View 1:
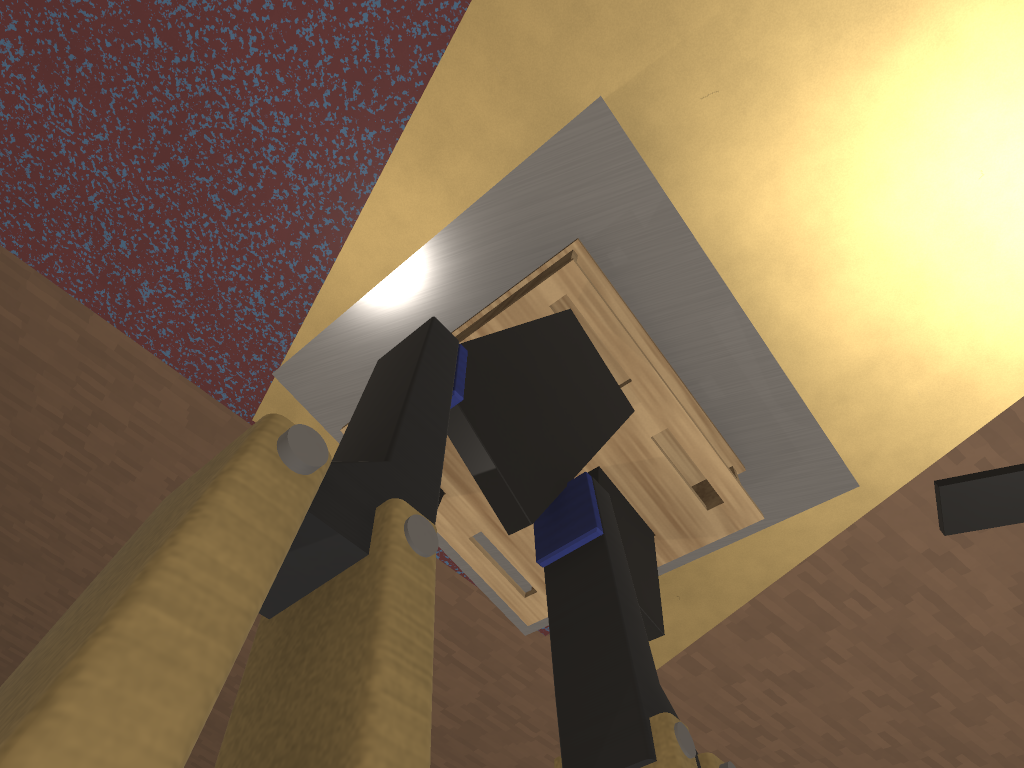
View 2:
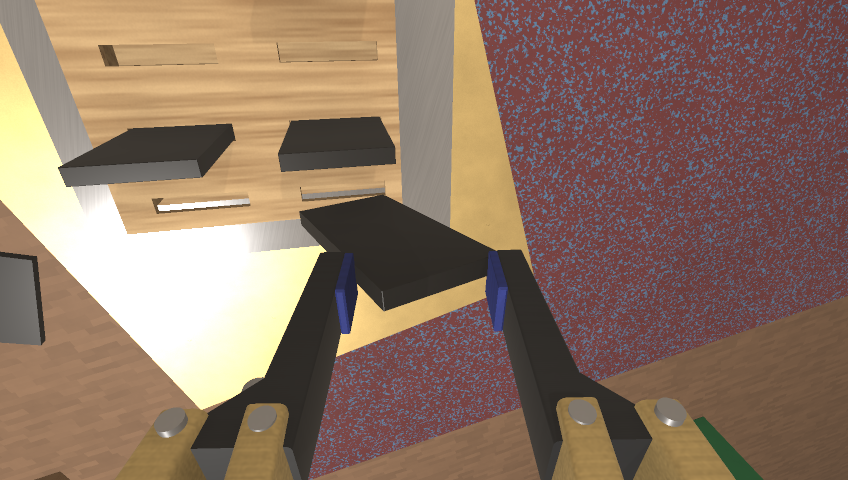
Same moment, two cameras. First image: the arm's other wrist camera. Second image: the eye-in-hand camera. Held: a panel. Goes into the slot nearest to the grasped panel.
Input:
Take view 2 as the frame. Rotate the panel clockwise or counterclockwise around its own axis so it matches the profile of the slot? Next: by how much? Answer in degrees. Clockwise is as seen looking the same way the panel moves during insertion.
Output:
0 degrees

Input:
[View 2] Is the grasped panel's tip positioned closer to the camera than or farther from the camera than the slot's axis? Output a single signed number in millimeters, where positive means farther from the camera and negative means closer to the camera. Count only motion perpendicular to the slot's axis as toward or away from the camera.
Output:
1.5

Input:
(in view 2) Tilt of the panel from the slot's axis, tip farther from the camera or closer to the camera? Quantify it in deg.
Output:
farther, 8 degrees
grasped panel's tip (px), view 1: [595, 364]
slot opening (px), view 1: [591, 344]
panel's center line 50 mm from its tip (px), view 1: [533, 403]
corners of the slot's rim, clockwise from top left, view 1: [549, 306], [566, 294], [632, 381], [615, 391]
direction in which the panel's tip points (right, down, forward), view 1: [0.43, -0.22, 0.88]
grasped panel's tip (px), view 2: [343, 209]
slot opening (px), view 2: [344, 191]
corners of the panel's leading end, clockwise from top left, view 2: [298, 211], [383, 194], [384, 207], [301, 225]
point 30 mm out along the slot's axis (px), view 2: [346, 217]
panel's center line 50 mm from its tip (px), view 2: [394, 244]
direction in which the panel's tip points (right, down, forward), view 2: [-0.51, -0.29, 0.81]
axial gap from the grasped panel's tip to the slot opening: 18.0 mm
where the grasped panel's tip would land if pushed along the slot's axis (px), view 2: [342, 194]
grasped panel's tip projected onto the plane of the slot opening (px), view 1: [596, 343]
